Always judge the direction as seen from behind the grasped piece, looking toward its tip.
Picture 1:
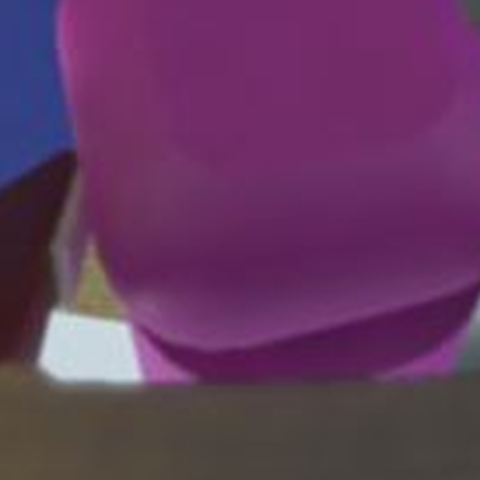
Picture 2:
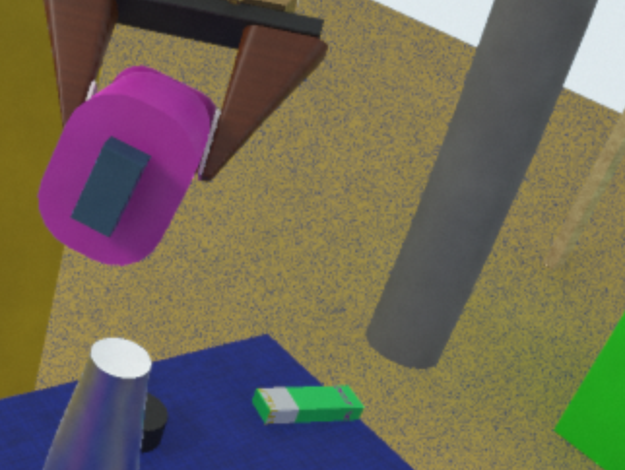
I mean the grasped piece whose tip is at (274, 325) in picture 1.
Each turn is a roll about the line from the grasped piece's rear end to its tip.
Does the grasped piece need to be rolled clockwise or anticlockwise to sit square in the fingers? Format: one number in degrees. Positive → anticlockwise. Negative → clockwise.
-13
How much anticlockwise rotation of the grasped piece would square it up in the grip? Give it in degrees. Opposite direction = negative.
-13
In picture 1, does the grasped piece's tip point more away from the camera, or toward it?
away
